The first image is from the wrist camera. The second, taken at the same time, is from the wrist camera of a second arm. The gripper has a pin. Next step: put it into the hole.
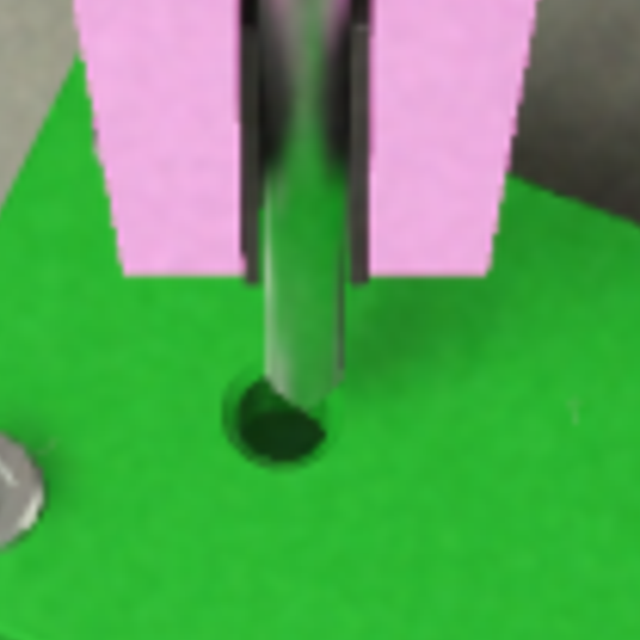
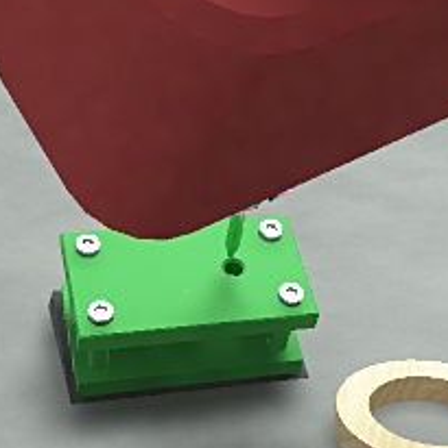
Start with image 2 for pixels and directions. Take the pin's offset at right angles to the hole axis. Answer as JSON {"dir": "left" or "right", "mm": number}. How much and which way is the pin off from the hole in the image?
{"dir": "left", "mm": 1.3}
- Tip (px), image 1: (305, 407)
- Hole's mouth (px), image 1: (283, 411)
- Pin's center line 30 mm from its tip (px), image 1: (305, 133)
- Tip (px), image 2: (229, 259)
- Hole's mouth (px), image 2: (233, 267)
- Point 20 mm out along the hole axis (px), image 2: (246, 207)
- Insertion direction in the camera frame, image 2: [-0.11, 0.55, 0.83]
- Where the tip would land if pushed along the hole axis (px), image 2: (227, 266)
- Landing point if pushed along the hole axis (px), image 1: (305, 427)
